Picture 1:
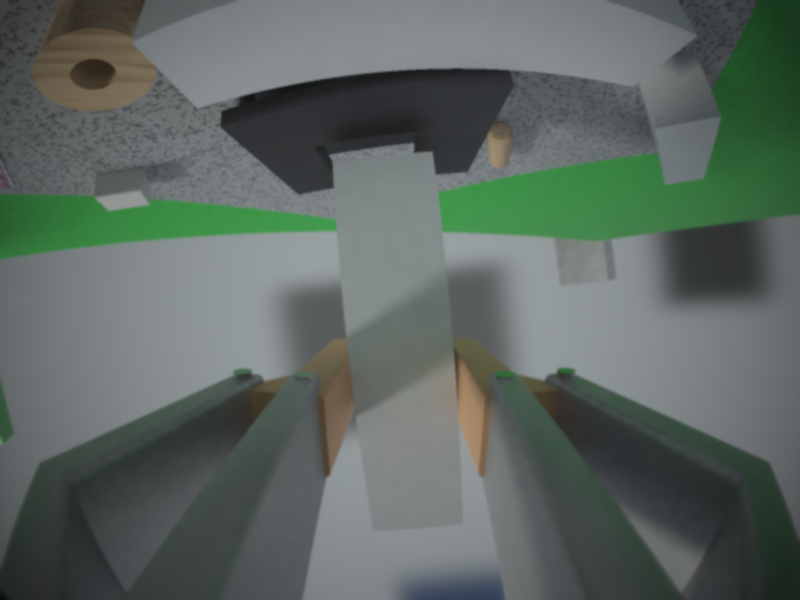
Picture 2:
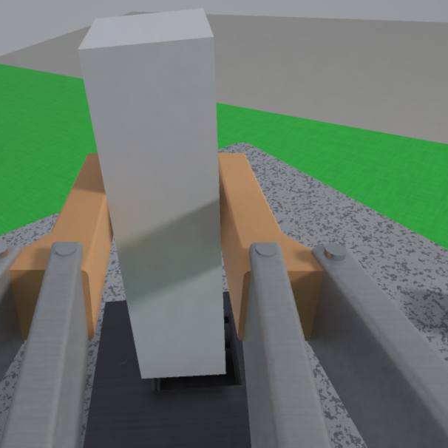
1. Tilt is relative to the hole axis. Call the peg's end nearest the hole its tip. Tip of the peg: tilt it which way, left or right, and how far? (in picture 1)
2° to the left
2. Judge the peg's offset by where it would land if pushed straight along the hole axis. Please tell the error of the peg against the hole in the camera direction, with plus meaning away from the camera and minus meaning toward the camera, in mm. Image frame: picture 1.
-1.1 mm
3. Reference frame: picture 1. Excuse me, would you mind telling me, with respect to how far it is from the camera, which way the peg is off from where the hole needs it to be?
Too near the camera
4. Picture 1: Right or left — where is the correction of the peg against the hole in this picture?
Left
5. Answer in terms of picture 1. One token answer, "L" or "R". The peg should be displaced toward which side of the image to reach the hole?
L
